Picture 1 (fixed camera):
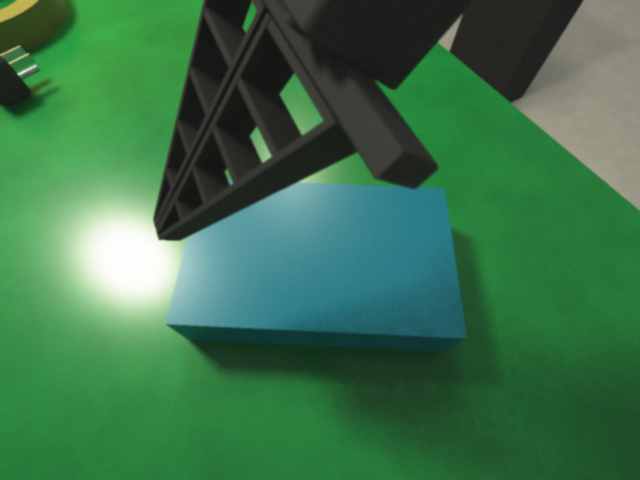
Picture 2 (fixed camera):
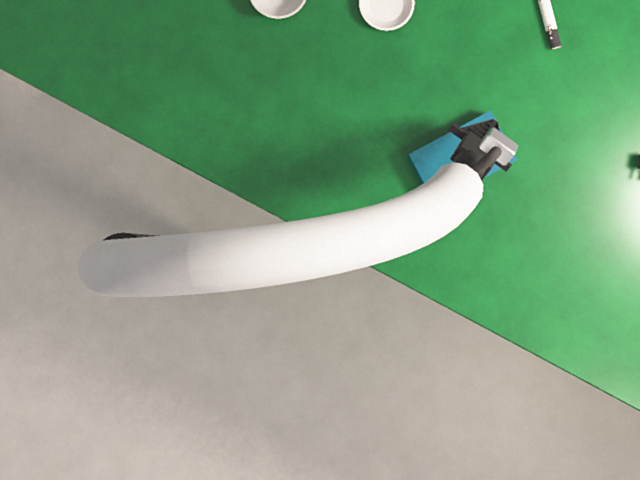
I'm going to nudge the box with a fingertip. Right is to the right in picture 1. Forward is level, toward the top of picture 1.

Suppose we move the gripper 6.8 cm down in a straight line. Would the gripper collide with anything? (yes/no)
yes
